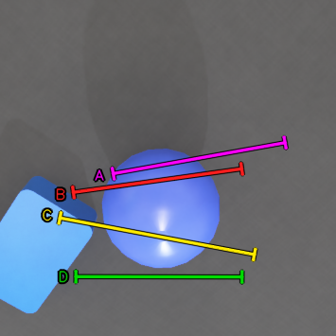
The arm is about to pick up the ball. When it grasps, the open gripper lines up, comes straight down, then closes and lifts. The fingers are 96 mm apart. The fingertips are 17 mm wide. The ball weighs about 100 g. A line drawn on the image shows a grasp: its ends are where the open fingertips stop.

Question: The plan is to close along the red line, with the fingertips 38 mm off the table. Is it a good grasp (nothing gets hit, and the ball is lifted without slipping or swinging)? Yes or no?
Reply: Yes
